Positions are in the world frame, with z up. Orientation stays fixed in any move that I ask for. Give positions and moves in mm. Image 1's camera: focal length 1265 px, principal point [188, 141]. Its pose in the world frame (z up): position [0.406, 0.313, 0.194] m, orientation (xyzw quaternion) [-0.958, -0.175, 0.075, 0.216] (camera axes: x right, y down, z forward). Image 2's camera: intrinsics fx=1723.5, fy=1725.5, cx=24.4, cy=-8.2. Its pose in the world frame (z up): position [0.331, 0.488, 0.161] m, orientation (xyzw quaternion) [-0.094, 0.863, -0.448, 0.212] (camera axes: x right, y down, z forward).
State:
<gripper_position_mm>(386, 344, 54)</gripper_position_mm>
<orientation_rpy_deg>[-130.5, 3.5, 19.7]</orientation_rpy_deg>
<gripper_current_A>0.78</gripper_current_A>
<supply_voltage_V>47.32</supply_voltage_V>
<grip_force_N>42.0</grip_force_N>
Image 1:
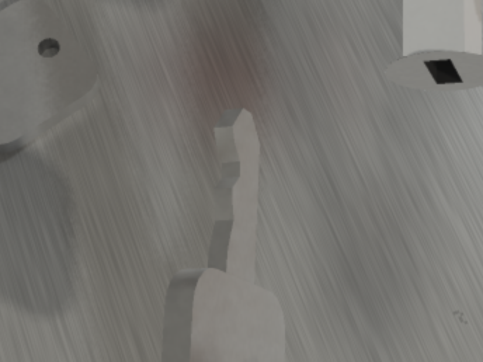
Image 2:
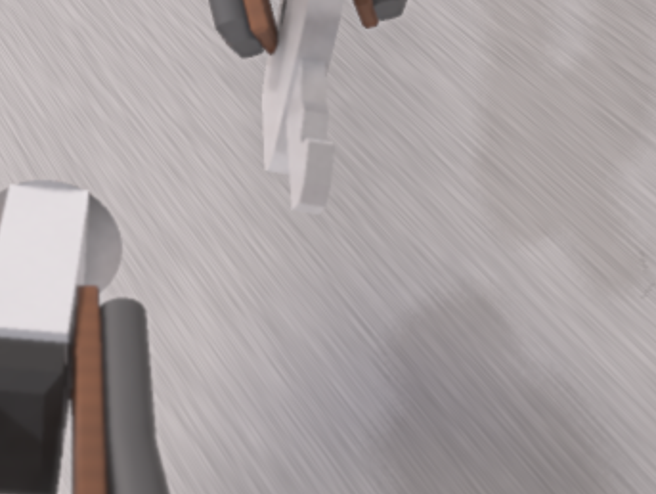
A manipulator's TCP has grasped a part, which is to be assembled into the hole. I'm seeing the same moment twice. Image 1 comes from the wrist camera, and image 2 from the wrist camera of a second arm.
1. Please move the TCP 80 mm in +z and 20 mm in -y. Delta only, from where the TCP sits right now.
(0, -20, 80)

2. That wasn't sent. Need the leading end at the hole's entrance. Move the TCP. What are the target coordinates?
(407, 355, 57)
